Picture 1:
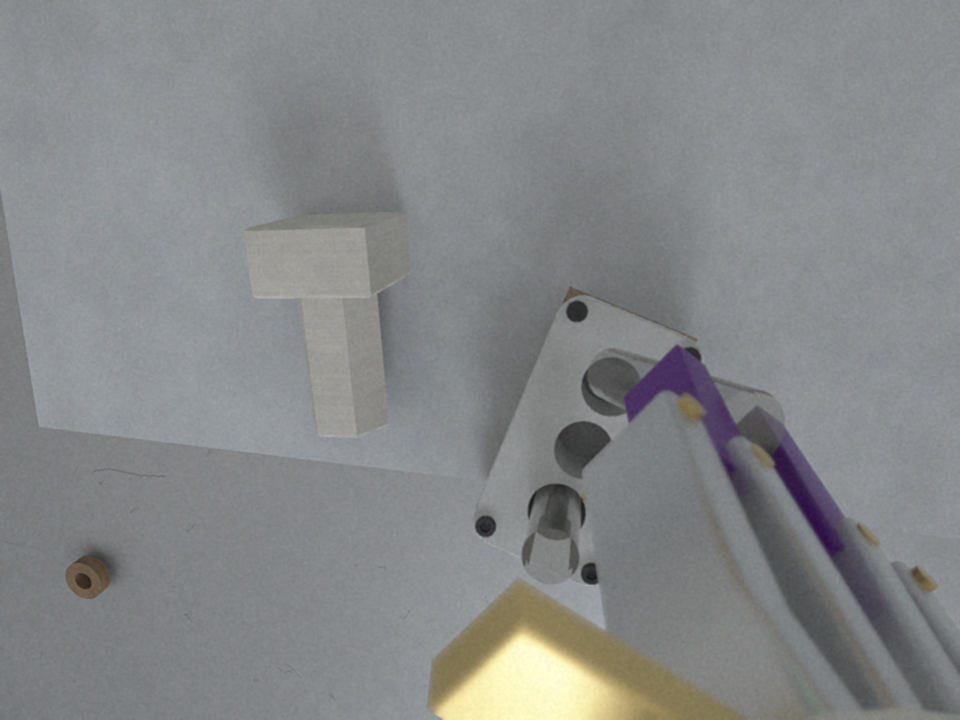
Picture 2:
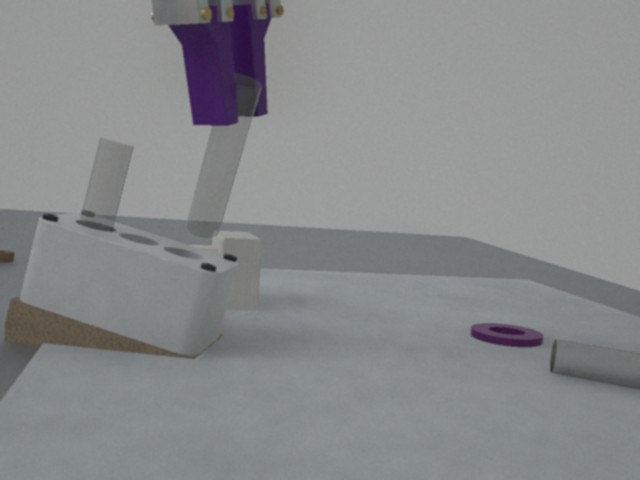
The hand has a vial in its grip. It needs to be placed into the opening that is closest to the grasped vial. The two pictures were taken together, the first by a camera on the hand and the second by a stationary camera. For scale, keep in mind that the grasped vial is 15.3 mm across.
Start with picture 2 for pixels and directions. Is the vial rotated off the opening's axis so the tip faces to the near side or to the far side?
far side
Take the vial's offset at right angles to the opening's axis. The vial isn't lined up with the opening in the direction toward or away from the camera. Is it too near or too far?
Too far
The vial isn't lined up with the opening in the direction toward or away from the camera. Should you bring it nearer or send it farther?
Nearer
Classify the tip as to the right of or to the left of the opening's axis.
right
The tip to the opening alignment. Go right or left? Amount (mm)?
5 mm left
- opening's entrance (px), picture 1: (611, 387)
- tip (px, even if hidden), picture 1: (611, 373)
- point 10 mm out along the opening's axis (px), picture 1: (612, 391)
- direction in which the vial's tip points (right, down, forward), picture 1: [-0.21, -0.13, 0.97]
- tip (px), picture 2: (202, 229)
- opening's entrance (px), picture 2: (183, 253)
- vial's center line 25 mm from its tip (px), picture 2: (215, 181)
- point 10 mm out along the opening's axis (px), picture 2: (189, 232)
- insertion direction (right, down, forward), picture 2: [-0.28, 0.95, 0.11]
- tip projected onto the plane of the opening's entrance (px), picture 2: (195, 255)
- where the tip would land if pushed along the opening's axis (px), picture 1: (609, 369)
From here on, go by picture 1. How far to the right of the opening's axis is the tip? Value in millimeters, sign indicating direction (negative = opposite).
-1
